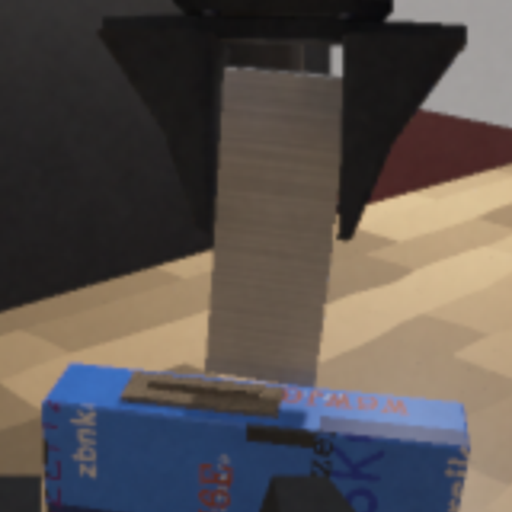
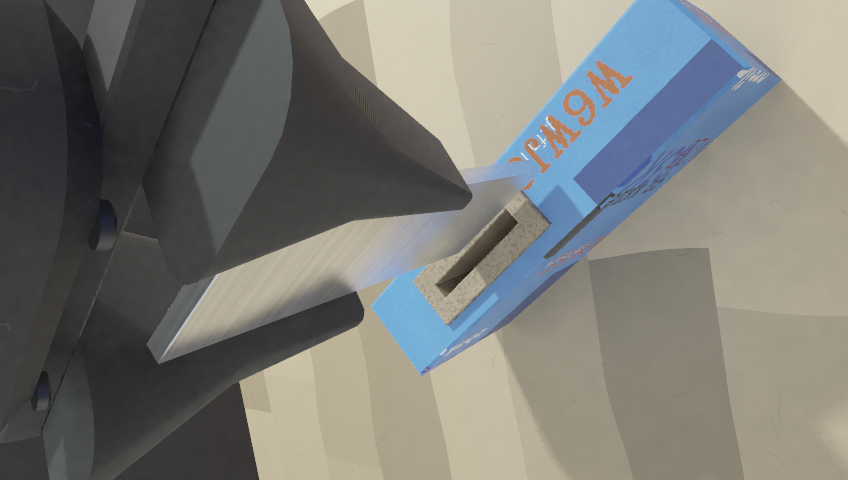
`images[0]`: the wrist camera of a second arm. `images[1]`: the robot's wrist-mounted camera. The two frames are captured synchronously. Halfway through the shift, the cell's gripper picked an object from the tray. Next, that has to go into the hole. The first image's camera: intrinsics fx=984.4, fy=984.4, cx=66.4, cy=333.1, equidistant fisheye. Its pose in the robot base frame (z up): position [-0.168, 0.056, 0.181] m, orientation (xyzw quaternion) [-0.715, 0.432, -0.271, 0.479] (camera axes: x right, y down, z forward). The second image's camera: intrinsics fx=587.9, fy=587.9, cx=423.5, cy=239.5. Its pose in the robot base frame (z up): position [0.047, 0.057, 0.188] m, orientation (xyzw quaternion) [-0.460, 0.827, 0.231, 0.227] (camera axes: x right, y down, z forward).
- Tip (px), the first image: (260, 377)
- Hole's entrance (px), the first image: (203, 390)
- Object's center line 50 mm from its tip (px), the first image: (276, 205)
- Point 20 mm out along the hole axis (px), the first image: (205, 324)
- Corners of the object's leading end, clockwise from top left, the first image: (206, 366), (315, 383), (314, 389), (204, 372)
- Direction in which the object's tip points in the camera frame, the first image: [-0.01, 0.90, 0.43]
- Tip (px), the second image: (492, 208)
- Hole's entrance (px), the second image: (474, 256)
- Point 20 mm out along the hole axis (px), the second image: (430, 272)
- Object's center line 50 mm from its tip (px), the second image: (364, 243)
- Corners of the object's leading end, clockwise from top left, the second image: (530, 159), (540, 170), (458, 253), (450, 242)
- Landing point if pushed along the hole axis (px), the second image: (500, 206)
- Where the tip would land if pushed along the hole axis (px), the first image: (259, 390)

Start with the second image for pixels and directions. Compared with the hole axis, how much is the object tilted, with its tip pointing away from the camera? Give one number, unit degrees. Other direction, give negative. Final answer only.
3

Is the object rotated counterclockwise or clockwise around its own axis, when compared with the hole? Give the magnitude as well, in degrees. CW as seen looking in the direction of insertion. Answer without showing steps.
Clockwise, 1°

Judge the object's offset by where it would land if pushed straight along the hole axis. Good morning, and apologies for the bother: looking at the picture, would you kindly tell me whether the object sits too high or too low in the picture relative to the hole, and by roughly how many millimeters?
Too high, by 10.0 mm

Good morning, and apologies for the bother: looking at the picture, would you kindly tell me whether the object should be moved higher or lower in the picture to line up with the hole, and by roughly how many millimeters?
Lower, by 10.0 mm

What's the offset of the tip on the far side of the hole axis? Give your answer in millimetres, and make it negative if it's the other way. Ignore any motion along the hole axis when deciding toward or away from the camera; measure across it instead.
-12.3

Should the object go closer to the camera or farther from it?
Farther
